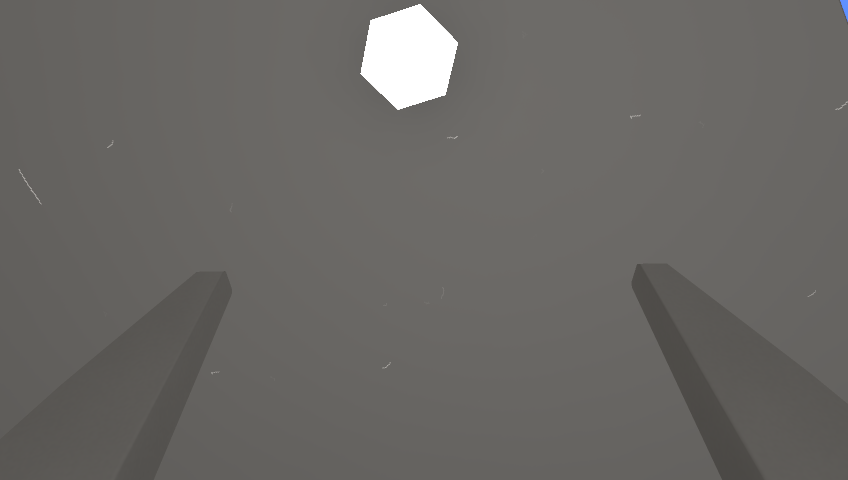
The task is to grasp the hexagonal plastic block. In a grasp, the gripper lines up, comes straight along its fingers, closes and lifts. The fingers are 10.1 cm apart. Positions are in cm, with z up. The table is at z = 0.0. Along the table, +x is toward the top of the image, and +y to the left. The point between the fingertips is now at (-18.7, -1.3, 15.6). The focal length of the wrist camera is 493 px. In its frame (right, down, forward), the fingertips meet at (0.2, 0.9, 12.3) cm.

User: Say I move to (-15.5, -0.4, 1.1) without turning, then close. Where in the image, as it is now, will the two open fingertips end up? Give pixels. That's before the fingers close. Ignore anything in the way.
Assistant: (312, 116) and (510, 112)

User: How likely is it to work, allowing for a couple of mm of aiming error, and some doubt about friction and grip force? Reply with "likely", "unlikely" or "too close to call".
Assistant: unlikely

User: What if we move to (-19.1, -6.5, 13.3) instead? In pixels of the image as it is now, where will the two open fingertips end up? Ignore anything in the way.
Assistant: (434, 263) and (777, 256)

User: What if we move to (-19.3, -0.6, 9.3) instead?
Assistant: (276, 232) and (547, 227)
